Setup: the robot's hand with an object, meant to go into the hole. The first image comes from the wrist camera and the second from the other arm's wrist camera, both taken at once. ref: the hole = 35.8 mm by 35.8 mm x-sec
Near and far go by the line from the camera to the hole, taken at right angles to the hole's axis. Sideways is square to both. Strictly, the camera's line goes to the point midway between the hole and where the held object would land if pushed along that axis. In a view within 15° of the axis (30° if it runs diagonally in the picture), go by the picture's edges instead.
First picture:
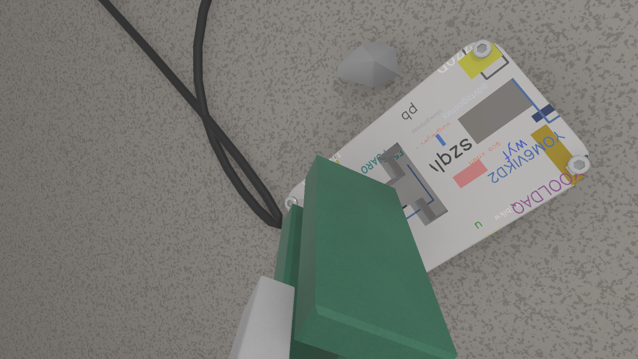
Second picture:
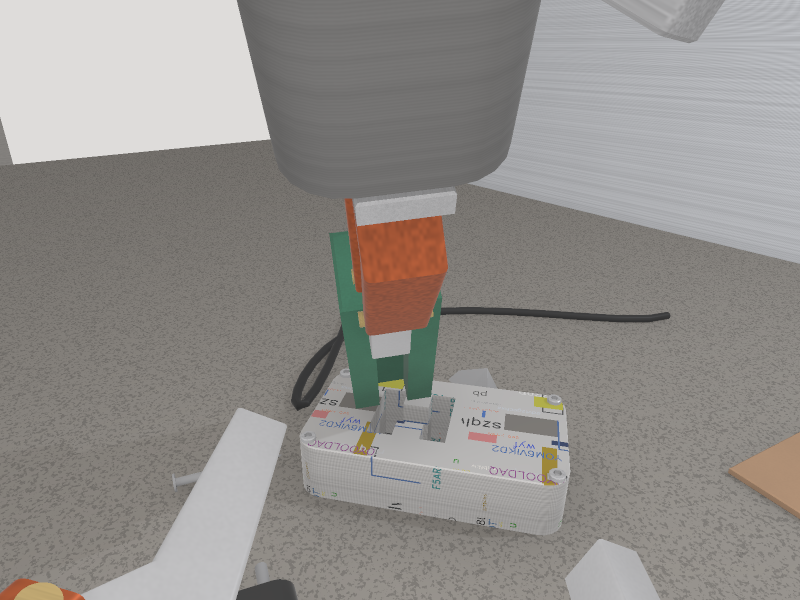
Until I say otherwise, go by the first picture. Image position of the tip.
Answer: (337, 205)
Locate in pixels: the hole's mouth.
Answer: (389, 199)
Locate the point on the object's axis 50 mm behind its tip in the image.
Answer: (343, 284)
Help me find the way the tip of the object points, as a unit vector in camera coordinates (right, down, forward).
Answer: [0.00, -0.43, 0.90]
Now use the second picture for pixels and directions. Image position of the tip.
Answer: (387, 370)
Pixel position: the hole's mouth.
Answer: (413, 413)
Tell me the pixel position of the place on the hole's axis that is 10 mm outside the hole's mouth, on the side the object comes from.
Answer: (413, 396)
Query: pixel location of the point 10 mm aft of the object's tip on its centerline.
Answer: (387, 360)
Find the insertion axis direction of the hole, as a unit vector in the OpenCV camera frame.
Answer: [-0.01, 0.91, 0.42]
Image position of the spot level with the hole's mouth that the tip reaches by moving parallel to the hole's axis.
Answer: (387, 398)
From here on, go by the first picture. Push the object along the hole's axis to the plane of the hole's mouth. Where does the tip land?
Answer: (351, 200)
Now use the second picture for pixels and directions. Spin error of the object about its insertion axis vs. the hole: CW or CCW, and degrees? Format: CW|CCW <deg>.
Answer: CCW 23
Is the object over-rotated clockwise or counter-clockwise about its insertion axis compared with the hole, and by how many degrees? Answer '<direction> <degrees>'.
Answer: counter-clockwise 23
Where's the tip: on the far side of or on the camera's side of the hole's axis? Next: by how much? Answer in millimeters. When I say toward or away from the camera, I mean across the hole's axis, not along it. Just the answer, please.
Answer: far side, 13 mm
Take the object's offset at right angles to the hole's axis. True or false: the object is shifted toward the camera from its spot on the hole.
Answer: False
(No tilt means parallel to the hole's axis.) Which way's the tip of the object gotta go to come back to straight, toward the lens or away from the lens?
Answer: Toward
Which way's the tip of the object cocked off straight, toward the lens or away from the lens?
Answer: Away
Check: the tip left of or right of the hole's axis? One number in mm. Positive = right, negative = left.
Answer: -12
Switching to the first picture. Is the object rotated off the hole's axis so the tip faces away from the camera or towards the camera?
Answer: away
